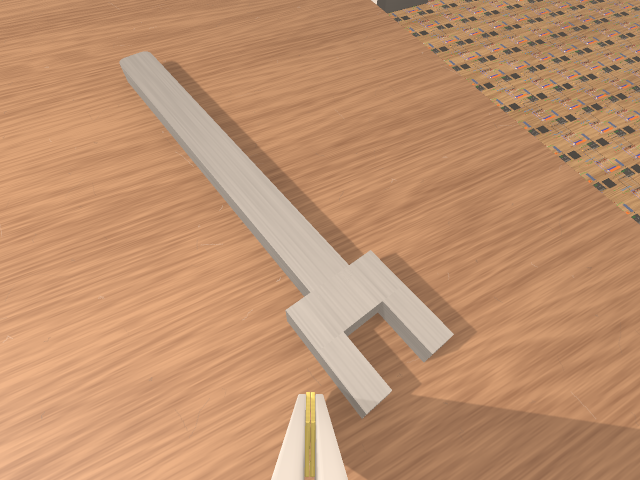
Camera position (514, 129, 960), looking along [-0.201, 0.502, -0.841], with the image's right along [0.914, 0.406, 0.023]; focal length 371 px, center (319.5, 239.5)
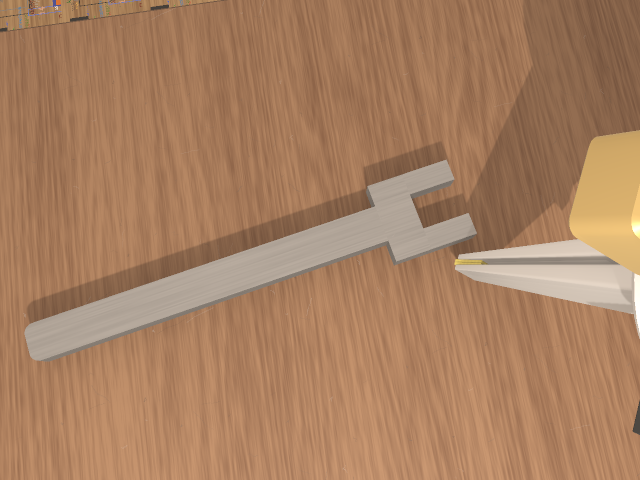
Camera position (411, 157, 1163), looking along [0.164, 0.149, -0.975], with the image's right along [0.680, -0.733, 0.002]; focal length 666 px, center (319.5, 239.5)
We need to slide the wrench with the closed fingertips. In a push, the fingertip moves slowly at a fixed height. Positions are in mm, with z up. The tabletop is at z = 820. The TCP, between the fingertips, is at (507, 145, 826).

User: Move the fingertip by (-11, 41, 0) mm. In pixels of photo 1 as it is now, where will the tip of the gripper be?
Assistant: (329, 297)

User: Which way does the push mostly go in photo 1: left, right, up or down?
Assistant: up

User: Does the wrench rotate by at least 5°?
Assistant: Yes

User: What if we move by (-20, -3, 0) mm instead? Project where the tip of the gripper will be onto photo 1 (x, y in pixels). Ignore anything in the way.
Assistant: (251, 398)
